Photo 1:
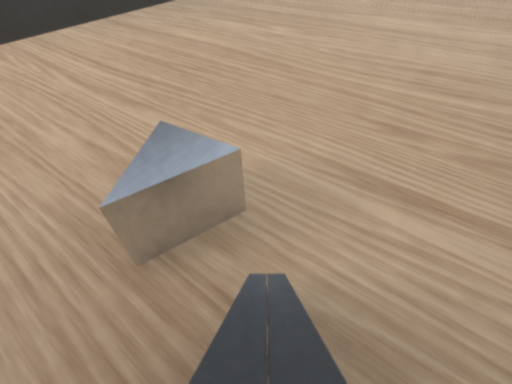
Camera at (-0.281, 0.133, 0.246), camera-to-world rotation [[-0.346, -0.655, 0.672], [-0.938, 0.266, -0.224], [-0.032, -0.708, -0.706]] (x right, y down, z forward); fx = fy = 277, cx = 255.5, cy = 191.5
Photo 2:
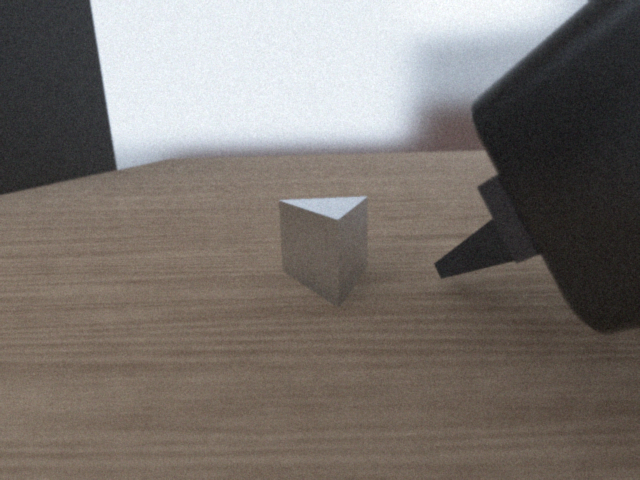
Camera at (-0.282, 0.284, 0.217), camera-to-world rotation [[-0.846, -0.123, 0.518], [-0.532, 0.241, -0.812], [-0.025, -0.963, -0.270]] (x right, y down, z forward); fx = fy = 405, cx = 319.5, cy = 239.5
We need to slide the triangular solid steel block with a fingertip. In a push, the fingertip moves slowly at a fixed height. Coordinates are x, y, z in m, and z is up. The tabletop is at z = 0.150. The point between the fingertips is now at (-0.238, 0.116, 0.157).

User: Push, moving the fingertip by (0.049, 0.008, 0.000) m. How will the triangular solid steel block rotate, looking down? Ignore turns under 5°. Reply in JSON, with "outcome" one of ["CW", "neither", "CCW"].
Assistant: {"outcome": "CCW"}
